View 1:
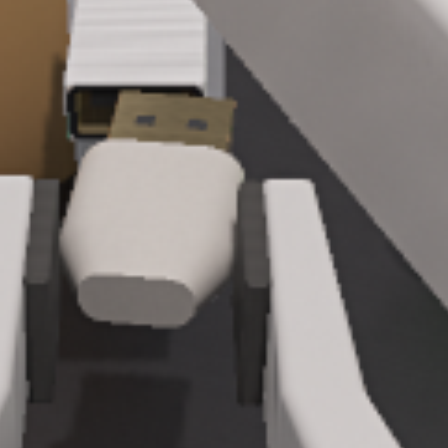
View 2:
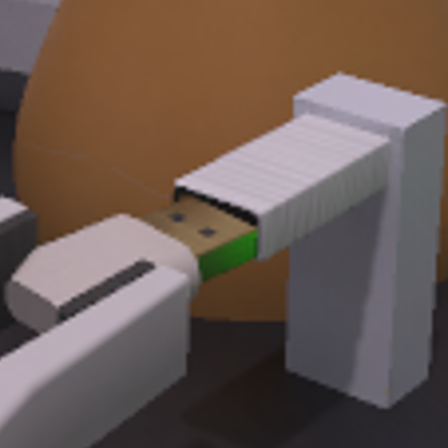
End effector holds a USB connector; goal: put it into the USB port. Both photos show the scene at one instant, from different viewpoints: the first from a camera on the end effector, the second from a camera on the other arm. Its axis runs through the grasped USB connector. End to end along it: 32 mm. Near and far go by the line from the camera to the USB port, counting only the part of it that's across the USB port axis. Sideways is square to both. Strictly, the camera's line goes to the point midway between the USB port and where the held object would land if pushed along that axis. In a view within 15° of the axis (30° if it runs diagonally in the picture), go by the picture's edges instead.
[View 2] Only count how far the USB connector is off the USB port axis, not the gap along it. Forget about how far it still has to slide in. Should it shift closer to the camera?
No
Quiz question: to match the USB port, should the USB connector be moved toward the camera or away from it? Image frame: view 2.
Away from it
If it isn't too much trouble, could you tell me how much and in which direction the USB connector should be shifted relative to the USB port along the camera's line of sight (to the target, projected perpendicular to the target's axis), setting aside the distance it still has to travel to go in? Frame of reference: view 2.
5 mm away from the camera
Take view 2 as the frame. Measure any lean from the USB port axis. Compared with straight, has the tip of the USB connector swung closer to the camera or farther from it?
closer
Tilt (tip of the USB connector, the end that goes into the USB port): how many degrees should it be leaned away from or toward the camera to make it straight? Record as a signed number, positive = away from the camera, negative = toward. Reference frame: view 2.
4°
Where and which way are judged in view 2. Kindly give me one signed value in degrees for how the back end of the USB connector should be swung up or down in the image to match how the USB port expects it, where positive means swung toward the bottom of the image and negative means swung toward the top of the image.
+4°
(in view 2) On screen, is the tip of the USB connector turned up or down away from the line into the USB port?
down
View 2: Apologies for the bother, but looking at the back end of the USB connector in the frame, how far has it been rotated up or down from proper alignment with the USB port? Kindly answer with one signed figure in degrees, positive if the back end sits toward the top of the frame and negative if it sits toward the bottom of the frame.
+4°
